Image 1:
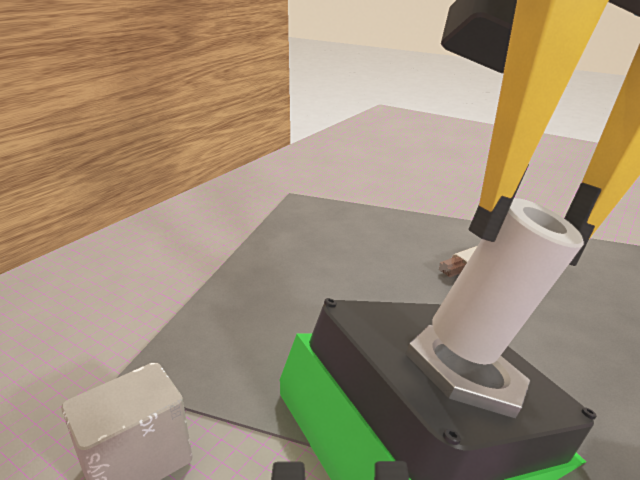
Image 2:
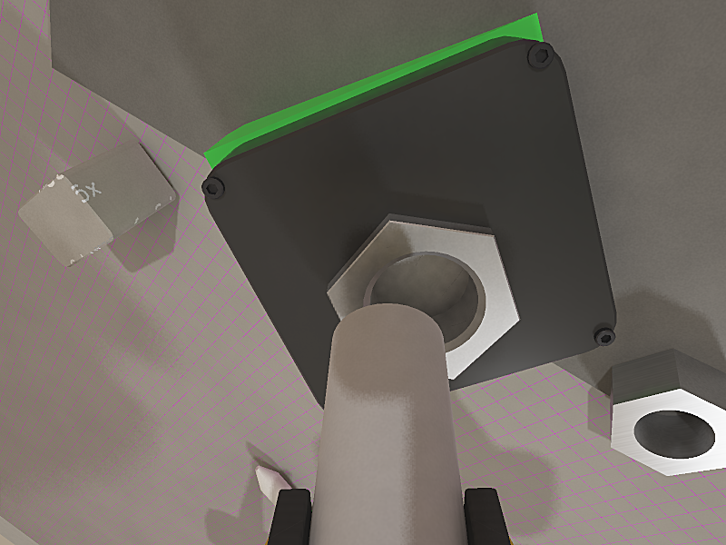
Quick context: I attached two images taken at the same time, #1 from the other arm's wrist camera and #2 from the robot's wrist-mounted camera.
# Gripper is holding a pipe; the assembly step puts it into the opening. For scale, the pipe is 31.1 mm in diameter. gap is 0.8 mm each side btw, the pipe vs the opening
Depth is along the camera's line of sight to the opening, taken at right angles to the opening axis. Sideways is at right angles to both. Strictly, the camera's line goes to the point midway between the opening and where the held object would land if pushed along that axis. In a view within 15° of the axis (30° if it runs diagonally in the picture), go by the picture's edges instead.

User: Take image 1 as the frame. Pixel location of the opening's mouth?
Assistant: (471, 361)

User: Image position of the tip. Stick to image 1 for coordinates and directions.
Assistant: (465, 336)

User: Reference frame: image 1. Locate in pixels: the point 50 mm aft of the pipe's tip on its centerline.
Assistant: (529, 243)

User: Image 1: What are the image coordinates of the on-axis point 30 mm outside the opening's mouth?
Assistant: (500, 304)

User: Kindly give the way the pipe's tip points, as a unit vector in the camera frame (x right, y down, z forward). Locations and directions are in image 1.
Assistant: [-0.33, 0.80, 0.50]

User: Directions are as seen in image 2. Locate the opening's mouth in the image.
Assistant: (424, 307)

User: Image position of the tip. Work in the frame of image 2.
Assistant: (387, 344)

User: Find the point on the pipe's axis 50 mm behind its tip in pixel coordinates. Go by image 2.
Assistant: (387, 528)

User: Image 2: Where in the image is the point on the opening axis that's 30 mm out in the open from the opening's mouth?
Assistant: (433, 370)

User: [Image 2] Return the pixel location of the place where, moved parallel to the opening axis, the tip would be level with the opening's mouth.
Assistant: (387, 318)

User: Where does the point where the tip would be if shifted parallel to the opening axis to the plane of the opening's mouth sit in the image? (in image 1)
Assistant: (452, 362)

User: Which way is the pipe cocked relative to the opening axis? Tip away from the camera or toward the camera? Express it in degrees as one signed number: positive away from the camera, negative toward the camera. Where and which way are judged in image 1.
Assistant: +10

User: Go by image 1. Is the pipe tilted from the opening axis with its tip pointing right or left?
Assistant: left

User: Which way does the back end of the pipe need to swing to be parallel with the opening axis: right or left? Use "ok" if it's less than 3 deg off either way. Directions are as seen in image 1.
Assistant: left

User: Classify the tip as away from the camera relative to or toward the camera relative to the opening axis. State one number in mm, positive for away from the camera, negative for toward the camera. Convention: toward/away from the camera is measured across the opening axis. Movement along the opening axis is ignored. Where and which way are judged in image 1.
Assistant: -10

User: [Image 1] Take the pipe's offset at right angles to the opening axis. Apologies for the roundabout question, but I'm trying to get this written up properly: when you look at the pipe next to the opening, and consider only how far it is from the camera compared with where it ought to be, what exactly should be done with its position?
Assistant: Move it farther from the camera

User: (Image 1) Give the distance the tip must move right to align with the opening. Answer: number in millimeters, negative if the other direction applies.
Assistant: +7

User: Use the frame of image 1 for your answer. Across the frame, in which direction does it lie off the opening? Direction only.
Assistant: left

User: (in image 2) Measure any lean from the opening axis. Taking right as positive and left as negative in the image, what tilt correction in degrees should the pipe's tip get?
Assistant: -2°

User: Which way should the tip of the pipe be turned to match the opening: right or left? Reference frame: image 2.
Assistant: Left
